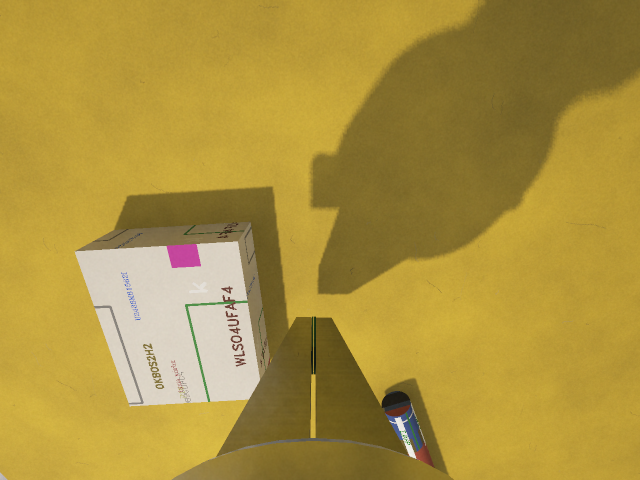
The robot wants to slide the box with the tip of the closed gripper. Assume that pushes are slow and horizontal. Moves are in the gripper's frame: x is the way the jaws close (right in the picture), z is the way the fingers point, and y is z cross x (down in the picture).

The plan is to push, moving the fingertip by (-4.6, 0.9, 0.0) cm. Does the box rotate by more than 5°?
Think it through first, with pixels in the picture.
The push goes from (313, 329) to (211, 345).
In the picture, it goes mostly left.
The center of mass is at (189, 315). Projected to the push's height, it's at (182, 325).
The push's line passes below the center of mass.
Pushing left, below the center of mass, turns it clockwise.
Answer: Yes

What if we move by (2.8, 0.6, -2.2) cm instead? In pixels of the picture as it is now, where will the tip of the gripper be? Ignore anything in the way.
(384, 376)

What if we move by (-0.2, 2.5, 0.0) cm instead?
(308, 373)

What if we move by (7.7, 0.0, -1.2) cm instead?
(499, 347)
